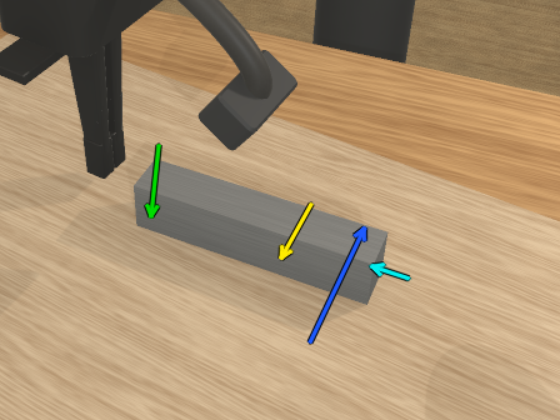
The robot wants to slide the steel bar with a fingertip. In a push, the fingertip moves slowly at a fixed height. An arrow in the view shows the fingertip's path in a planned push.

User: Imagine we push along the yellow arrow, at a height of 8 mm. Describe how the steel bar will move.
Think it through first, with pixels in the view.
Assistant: The push goes from [311, 204] to [281, 257].
In the view, it goes mostly down.
The center of mass is at [256, 228]. Projected to the push's height, it's at [256, 238].
The push's line passes right of the center of mass.
Pushing down, right of the center of mass, turns it clockwise.
Answer: It slides, and turns clockwise by about 25° (seen from above).
